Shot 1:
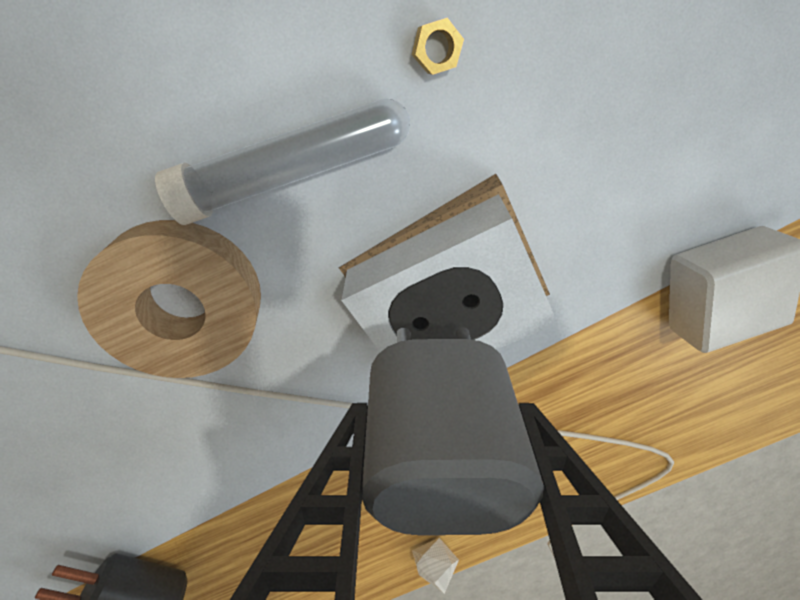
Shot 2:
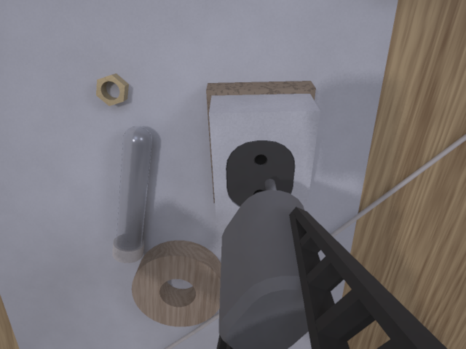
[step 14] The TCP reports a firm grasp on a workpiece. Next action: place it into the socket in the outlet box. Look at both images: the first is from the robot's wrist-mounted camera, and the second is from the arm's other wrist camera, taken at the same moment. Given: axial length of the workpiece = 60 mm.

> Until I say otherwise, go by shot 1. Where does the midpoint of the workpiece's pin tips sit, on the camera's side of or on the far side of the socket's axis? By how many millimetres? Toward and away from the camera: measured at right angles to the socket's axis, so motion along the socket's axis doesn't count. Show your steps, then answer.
Shot 1: tip at (432, 332), socket at (445, 313)
Shot 2: tip at (258, 198), socket at (260, 178)
Let g be the gap along the axis, d the offset away from shot 1's camera, and s the offset to the right in shot 1
s ≈ -4.9 mm
In shot 1 it looks 5.4 mm out along the axis: 0.59 g + 0.81 d + 0.02 s = 5.4
In shot 2 it looks -1.8 mm across the axis (right is positive): 0.89 d + 0.46 s = -1.8
Solving: g = 8.6 mm, d = 0.5 mm
=> 0.5 mm to the far side
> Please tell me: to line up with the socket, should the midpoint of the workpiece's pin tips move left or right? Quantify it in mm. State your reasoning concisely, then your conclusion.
Tip at (432, 332), socket at (445, 313)
Gap along the axis ≈ 8.8 mm
Pushed straight in, it lands at (431, 316)
Its miss has a component of 14.5 px left
Scale that way ≈ 2.95 px/mm
Offset = 14.5 / 2.95 = 4.9 mm
=> 4.9 mm right
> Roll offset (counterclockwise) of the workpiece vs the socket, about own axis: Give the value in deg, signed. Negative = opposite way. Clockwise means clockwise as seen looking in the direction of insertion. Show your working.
Across its tip, its midline runs from (397, 332) to (468, 331)
Matched to the socket, that would run from (401, 345) to (465, 317)
So it's rolled about 29° clockwise
=> -29
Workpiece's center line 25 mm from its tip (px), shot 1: (439, 387)
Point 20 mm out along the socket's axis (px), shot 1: (451, 351)
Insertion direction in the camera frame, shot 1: [0.00, -0.55, 0.83]
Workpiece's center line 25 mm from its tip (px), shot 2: (263, 238)
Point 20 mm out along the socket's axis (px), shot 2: (263, 205)
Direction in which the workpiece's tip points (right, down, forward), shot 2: [0.00, -0.55, 0.84]
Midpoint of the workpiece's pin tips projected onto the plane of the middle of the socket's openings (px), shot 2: (257, 186)
